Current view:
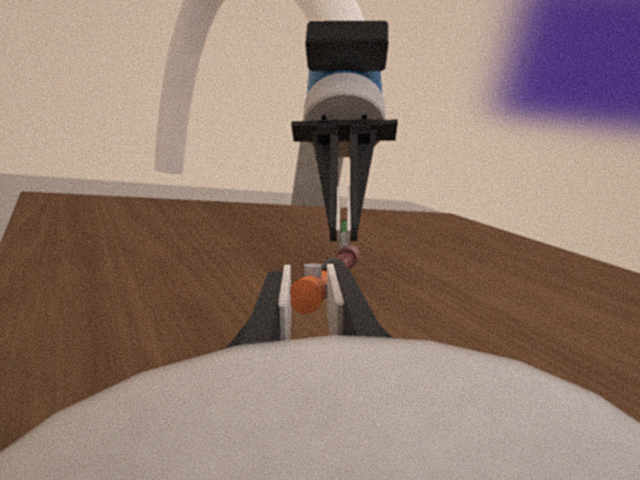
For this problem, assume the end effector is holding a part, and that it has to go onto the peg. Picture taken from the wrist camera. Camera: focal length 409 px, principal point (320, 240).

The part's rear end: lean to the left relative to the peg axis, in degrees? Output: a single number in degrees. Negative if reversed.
9
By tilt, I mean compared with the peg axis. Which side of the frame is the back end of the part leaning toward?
Left
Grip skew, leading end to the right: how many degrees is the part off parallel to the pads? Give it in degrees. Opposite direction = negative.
15
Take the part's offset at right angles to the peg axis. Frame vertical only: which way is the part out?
Toward the top
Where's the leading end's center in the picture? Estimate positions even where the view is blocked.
(350, 255)
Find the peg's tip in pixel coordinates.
(343, 249)
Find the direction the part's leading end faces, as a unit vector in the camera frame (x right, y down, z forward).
[0.22, -0.10, 0.97]
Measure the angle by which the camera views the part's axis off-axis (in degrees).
12
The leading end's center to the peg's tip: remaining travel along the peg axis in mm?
Hard to tell from nearly end-on: about 20 to 48 mm. A look from the side would help.
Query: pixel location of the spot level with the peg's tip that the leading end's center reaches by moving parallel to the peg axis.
(349, 246)
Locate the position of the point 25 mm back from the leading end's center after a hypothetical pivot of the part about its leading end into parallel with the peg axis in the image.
(350, 264)
